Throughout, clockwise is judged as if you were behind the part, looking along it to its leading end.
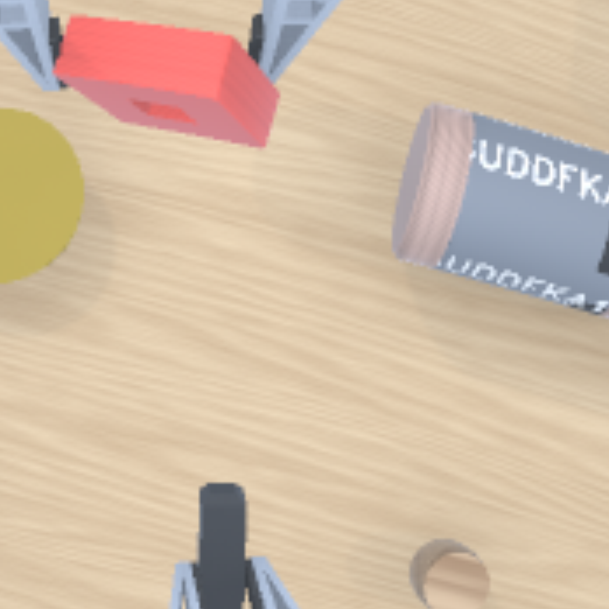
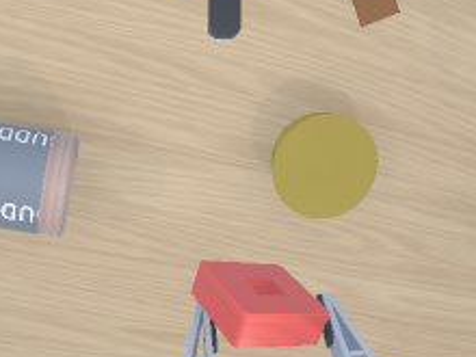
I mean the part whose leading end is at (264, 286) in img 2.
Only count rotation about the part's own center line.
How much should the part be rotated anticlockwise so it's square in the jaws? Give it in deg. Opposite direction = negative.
22
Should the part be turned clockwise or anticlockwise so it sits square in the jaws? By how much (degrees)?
22 degrees anticlockwise
